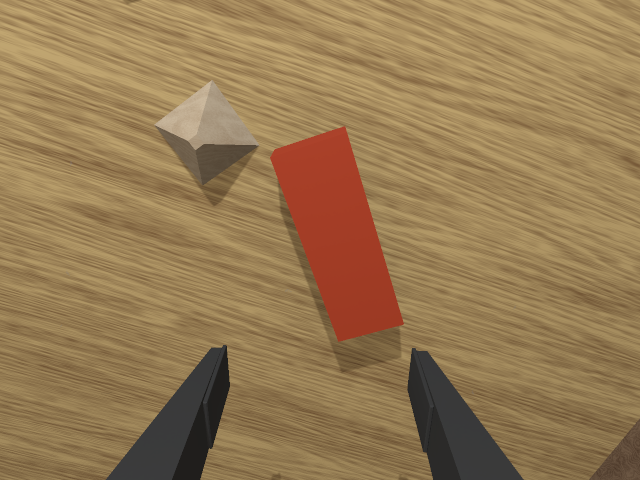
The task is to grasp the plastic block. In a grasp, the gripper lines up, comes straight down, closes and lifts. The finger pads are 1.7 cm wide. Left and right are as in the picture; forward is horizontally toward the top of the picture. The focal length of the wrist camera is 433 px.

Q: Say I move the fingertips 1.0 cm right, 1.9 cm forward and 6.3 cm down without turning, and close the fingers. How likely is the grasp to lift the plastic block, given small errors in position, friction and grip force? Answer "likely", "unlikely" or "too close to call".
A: likely

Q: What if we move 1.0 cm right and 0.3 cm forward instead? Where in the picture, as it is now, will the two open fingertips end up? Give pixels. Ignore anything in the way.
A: (260, 359) and (442, 362)

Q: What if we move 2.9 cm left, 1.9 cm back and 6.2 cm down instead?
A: (197, 312) and (321, 314)

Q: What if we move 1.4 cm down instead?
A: (236, 340) and (402, 343)

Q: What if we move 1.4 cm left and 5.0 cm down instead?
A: (219, 290) and (355, 292)
